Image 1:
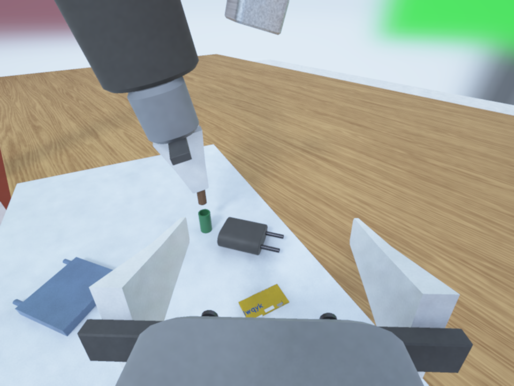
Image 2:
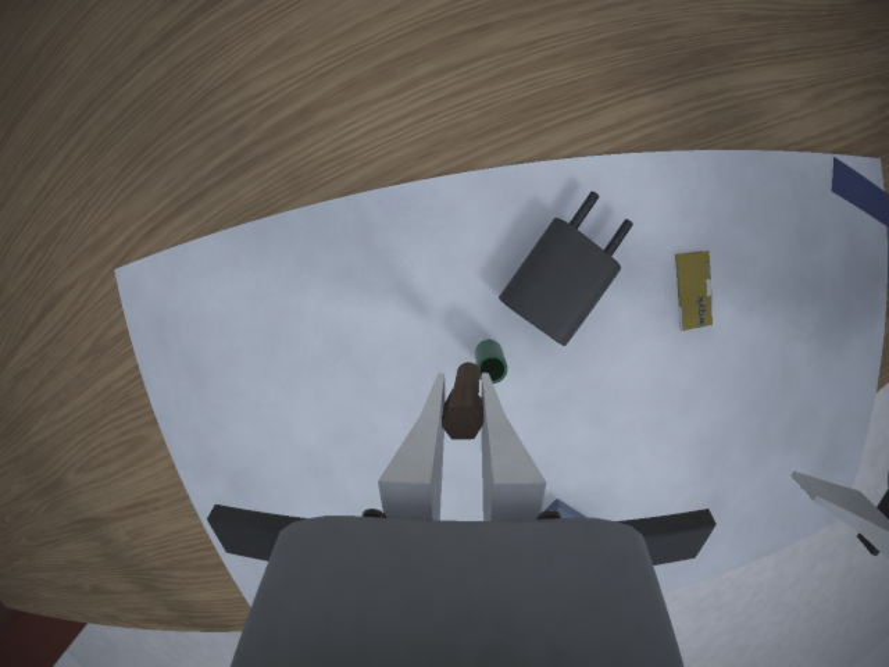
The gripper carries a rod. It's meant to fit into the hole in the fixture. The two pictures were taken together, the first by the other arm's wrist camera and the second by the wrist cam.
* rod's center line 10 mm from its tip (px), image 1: (201,195)
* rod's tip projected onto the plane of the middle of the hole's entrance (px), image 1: (203,207)
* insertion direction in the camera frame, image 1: [-0.01, 0.81, 0.58]
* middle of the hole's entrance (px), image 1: (204,212)
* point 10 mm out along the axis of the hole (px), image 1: (203,205)
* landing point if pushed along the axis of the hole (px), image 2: (468,368)
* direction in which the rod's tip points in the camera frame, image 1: [0.01, 0.84, 0.54]
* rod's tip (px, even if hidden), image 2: (468,372)
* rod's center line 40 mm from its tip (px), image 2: (462,417)
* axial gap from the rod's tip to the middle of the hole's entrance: 5.2 mm
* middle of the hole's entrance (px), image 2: (492,369)

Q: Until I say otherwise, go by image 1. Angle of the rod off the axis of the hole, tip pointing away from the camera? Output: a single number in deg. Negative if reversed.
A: -3
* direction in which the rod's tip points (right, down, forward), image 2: [0.10, -0.24, 0.96]

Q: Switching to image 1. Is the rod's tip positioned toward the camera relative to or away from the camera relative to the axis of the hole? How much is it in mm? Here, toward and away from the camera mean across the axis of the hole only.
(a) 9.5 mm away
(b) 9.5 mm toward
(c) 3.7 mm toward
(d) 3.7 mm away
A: a
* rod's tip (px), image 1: (202,203)

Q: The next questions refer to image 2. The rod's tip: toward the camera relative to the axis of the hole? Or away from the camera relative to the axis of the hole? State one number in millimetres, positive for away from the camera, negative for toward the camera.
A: -1.7

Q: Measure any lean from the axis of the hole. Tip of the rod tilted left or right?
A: Right

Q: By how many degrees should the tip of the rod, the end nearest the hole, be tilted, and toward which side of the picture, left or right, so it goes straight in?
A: 3° to the left
